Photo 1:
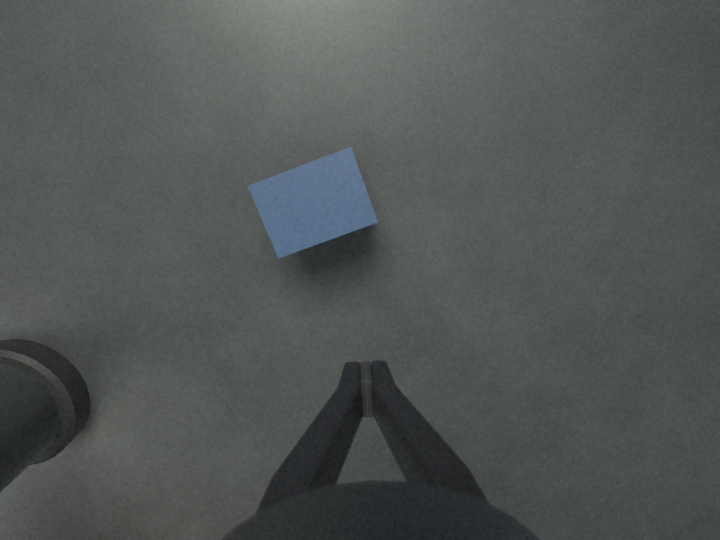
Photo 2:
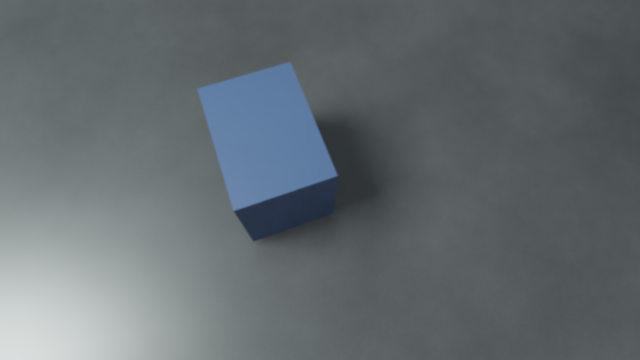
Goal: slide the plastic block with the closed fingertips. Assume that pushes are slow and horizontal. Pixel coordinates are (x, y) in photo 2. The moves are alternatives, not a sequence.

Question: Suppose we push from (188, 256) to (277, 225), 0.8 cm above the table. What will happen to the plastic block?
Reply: It slides, and turns counterclockwise by about 30° (seen from above).

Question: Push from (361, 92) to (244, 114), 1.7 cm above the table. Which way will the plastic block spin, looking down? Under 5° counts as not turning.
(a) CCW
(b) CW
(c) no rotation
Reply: a

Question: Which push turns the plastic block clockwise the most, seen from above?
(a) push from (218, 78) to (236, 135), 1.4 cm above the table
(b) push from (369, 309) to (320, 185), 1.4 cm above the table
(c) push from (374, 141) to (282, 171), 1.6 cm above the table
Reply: (c)

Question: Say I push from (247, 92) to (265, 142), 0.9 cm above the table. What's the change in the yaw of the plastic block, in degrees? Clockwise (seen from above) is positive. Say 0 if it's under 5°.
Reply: 0

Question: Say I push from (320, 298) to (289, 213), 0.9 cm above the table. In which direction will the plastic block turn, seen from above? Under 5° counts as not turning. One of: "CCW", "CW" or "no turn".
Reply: no turn

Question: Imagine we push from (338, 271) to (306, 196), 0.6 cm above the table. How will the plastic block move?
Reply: It slides, and turns counterclockwise by about 20° (seen from above).

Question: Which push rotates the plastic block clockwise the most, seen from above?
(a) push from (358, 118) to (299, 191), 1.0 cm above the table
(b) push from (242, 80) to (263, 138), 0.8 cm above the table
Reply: (a)
